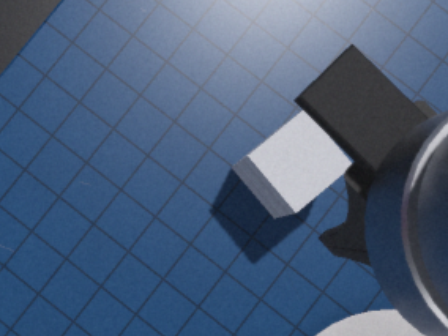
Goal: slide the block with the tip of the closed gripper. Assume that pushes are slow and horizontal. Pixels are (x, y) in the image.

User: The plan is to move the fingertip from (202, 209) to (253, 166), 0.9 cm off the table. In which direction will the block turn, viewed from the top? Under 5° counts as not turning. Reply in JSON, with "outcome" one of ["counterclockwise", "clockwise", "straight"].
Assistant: {"outcome": "clockwise"}
